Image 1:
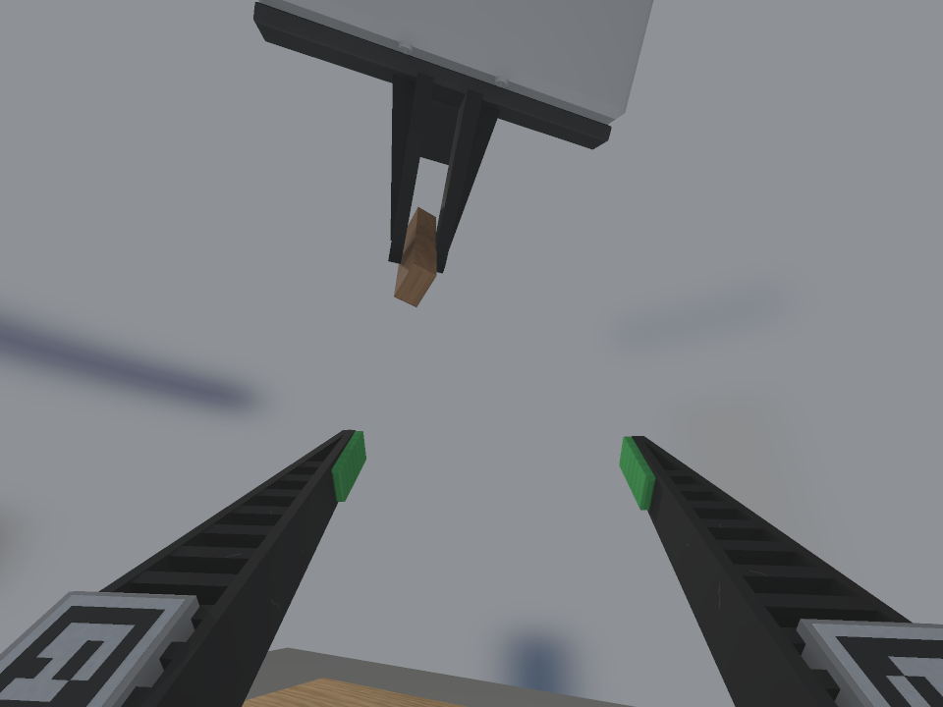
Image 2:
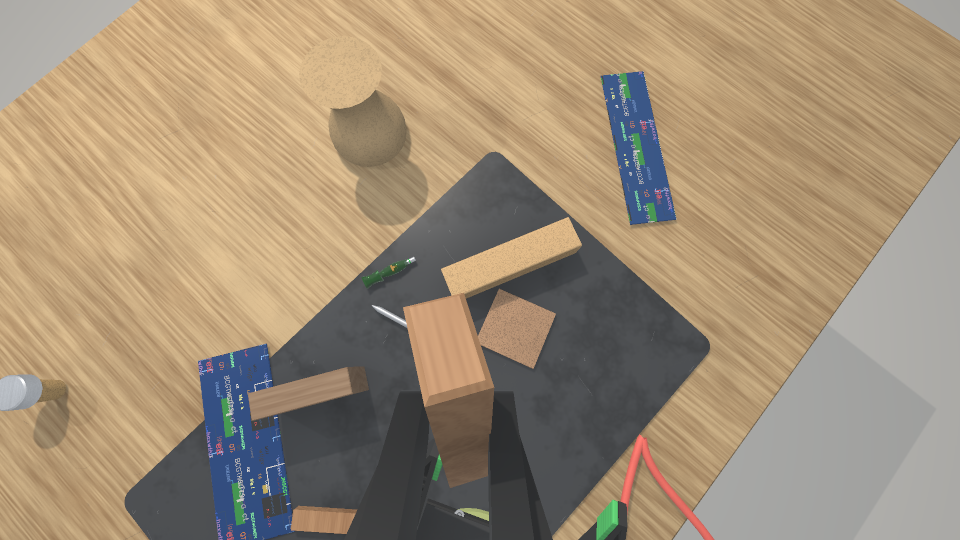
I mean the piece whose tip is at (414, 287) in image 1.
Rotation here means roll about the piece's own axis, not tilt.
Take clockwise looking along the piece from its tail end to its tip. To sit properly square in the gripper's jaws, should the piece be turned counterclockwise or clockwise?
clockwise
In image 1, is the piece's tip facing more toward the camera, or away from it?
toward
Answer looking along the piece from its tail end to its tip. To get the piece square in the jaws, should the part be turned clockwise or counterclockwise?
clockwise
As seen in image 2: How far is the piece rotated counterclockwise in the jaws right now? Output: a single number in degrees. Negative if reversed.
+16
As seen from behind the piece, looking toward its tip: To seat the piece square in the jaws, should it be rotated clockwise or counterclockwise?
clockwise
